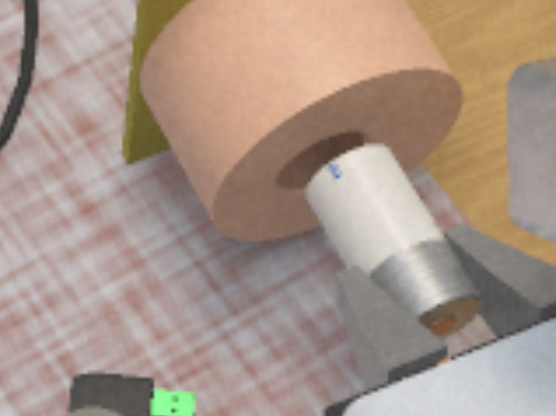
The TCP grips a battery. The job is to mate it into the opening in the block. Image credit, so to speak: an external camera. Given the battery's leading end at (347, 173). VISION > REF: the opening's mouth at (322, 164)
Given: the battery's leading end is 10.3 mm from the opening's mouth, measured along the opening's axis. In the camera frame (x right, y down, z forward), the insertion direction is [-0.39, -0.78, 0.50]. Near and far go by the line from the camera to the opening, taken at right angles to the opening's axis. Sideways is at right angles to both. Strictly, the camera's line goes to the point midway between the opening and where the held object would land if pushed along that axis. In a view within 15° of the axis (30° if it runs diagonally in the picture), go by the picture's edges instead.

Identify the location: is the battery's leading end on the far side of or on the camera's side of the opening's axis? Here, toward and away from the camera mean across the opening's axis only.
Camera's side
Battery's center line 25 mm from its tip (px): (392, 247)
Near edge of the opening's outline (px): (312, 147)
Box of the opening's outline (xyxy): [278, 134, 365, 194]
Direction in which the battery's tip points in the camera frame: [-0.39, -0.77, 0.50]
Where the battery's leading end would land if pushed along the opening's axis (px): (329, 143)
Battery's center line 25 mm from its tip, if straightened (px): (392, 247)
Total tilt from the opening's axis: 0°
